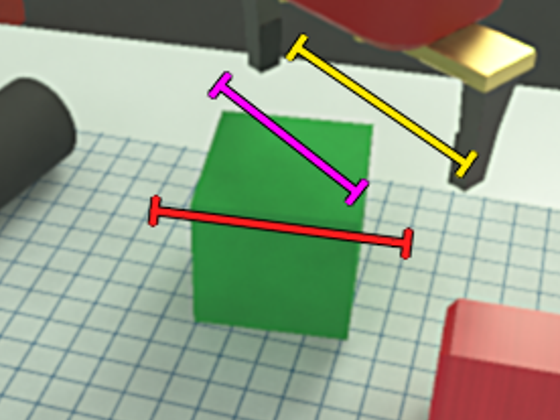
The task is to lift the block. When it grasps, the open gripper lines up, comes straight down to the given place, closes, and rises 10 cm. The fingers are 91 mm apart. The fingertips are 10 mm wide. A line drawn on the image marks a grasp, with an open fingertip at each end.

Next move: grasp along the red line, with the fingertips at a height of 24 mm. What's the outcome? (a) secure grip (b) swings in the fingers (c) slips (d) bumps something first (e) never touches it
a
